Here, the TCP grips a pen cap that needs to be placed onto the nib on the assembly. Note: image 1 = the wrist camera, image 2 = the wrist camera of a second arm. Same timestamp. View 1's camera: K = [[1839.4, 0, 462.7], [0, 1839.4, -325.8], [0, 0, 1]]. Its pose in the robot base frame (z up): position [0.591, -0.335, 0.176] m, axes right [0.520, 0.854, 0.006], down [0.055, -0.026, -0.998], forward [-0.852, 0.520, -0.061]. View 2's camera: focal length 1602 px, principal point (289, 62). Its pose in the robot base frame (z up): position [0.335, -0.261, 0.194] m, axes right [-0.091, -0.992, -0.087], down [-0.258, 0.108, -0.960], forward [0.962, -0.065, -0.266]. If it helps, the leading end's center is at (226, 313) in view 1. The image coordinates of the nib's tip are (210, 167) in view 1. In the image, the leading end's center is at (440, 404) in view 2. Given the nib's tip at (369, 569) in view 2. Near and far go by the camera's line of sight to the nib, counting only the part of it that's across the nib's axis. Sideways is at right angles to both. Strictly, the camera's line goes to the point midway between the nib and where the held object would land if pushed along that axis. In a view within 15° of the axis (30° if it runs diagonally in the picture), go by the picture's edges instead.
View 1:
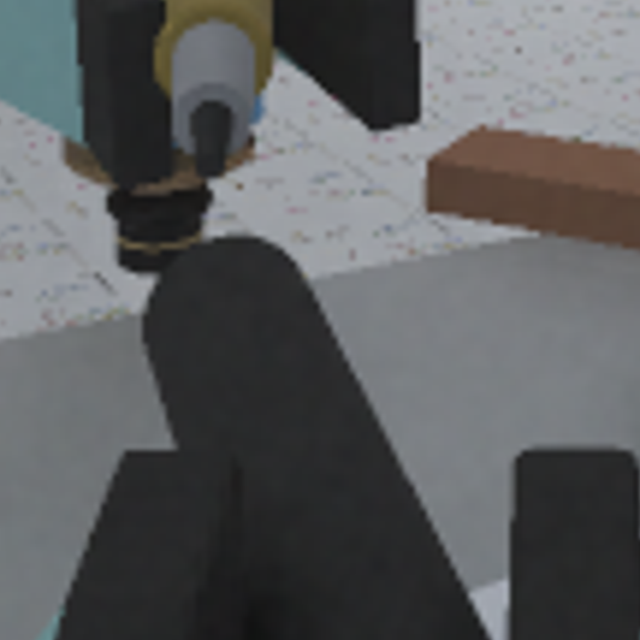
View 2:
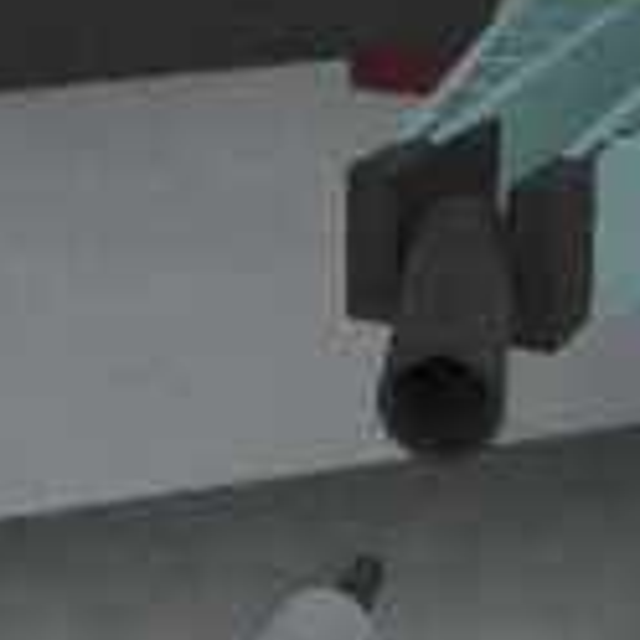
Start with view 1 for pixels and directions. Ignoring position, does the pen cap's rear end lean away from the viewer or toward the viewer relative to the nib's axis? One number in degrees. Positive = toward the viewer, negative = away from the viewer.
2
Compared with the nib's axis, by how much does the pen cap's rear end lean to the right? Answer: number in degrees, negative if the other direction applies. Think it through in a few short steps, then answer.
Leading end at (226, 313)
30 mm back along its center line: (324, 556)
If it were straight, that would be at (222, 580)
The difference has a component of 102.4 px to the right
At about 17.76 px/mm, that's 102.4 / 17.76 = 5.8 mm
Its rear end leans asin(5.8 / 30) = 11° that way, so its leading end points to the left
Answer: 11
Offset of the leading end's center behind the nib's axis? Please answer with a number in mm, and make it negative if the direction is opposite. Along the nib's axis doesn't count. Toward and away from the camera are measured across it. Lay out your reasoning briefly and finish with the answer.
View 1: leading end at (226, 313), nib at (210, 167)
View 2: leading end at (440, 404), nib at (369, 569)
Let g be the gap along the axis, d the offset away from view 1's camera, and s the offset to the right in view 1
s ≈ 1.6 mm
In view 1 it looks 10.2 mm out along the axis: 0.41 g + 0.91 d - 0.01 s = 10.2
In view 2 it looks 16.2 mm out along the axis: 0.54 g - 0.71 d - 0.45 s = 16.2
Solving: g = 28.9 mm, d = -1.8 mm
Answer: -1.8
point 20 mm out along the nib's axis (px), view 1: (205, 277)
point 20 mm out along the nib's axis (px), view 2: (434, 462)
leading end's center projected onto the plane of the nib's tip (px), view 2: (348, 546)
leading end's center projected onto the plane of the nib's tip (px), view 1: (228, 148)
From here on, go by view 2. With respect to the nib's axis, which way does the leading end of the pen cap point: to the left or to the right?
right
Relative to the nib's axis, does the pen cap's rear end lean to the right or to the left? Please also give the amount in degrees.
10° left
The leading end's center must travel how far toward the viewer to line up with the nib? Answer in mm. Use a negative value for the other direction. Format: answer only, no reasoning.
-0.6
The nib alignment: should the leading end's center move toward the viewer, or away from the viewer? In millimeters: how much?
0.6 mm away
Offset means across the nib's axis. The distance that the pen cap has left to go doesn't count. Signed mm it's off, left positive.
2.3 mm
